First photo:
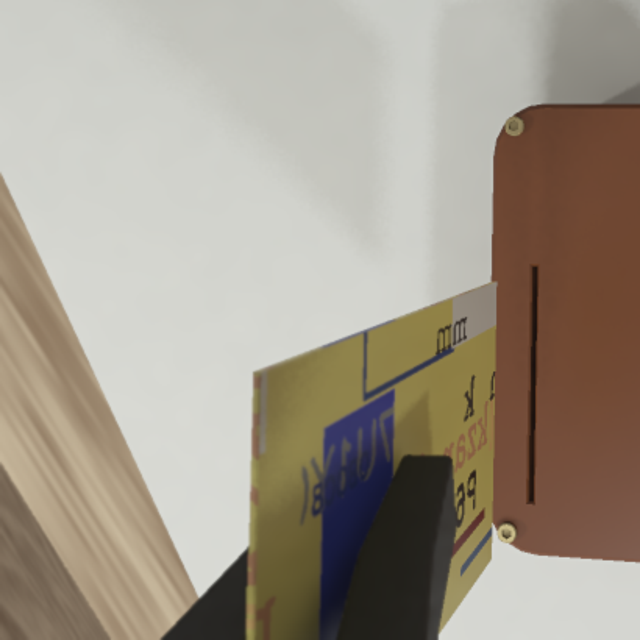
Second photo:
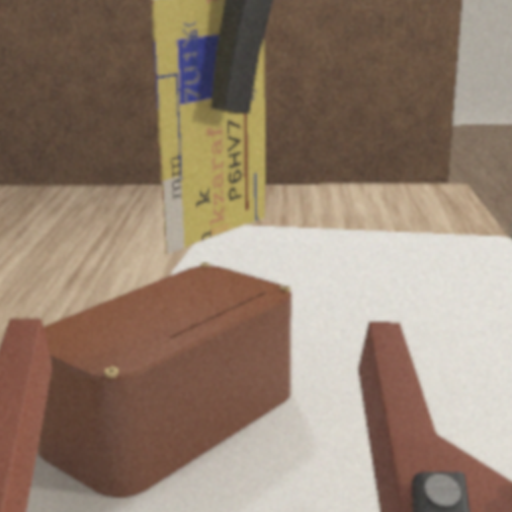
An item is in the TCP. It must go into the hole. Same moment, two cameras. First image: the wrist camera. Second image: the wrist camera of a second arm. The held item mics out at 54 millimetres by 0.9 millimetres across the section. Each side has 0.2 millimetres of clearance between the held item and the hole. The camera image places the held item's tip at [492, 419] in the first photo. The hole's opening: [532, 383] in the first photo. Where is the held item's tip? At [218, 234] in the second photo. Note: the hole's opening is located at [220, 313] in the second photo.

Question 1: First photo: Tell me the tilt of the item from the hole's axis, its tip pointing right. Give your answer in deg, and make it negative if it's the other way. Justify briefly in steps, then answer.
Tip at [492, 419]
50 mm back along its center line: [390, 511]
If it were straight, that would be at [390, 510]
The difference has a component of 0.5 px right
At about 6.76 px/mm, that's 0.5 / 6.76 = 0.1 mm
Its back end leans asin(0.1 / 50) = 0° that way
=> 0

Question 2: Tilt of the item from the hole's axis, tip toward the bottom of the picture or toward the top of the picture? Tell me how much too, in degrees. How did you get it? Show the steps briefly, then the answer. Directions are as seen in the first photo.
Tip at [492, 419]
50 mm back along its center line: [390, 511]
If it were straight, that would be at [390, 510]
The difference has a component of 0.5 px toward the bottom of the picture
At about 7.15 px/mm, that's 0.5 / 7.15 = 0.1 mm
Its back end leans asin(0.1 / 50) = 0° that way
=> 0°

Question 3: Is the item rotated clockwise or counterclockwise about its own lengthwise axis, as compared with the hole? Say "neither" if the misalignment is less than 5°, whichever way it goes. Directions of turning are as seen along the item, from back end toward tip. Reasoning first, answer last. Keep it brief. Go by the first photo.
Across its tip, its midline runs from [490, 551] to [494, 288]
Matched to the hole, that would run from [490, 551] to [494, 288]
So it's rolled about 0°
=> neither

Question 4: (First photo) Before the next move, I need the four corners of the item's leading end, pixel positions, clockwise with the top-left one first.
[492, 288], [497, 288], [492, 551], [487, 551]

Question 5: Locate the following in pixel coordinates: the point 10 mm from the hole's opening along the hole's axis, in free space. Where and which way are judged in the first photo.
[521, 393]

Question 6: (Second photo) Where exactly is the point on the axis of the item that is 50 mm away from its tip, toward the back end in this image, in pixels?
[214, 99]

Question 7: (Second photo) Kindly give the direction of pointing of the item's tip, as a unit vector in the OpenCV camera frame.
[0.03, 0.93, 0.36]

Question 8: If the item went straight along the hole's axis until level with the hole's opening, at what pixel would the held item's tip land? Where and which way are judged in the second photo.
[220, 313]

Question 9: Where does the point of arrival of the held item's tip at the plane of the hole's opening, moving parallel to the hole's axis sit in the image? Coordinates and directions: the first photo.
[532, 383]
